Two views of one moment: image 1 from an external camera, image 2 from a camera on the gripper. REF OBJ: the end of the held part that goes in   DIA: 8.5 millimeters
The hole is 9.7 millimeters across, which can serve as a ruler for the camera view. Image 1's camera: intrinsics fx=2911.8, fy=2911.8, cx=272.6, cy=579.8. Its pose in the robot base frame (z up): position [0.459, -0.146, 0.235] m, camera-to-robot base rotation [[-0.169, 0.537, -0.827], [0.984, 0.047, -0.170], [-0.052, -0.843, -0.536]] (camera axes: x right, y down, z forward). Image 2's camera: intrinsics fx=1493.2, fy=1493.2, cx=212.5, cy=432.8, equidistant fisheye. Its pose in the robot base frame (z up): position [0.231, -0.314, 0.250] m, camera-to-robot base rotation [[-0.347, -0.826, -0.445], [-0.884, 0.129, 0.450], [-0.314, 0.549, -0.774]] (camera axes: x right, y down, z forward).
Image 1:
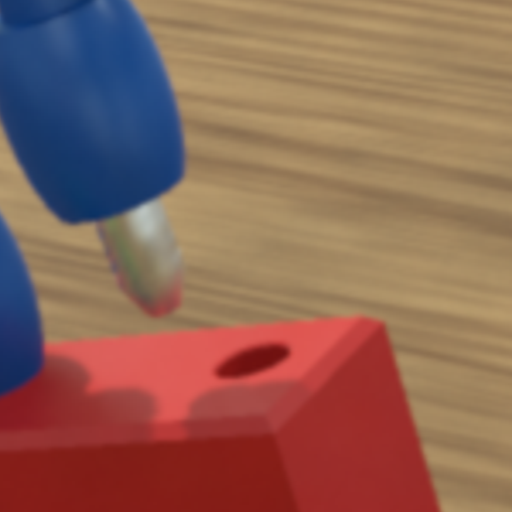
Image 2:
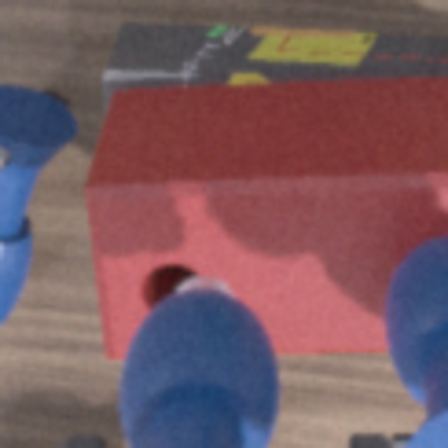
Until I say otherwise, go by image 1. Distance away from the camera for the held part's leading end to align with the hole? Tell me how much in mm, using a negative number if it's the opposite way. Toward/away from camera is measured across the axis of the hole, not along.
+1.6

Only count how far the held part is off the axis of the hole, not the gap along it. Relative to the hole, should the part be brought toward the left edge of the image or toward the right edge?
It should be brought toward the right edge.

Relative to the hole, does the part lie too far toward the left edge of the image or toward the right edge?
It lies too far toward the left edge.

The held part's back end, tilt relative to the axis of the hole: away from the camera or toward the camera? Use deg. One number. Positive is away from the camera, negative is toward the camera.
0
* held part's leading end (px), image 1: [165, 309]
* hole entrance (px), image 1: [252, 360]
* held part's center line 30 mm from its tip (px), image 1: [77, 79]
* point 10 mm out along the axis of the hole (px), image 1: [228, 285]
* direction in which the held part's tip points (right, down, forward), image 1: [0.33, 0.85, 0.41]
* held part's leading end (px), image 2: [205, 289]
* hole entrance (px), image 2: [174, 293]
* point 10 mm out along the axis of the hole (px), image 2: [168, 326]
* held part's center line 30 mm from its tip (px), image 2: [199, 398]
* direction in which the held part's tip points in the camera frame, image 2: [0.02, -0.54, 0.84]
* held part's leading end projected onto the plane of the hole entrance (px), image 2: [208, 256]
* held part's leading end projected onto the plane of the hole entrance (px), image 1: [190, 385]
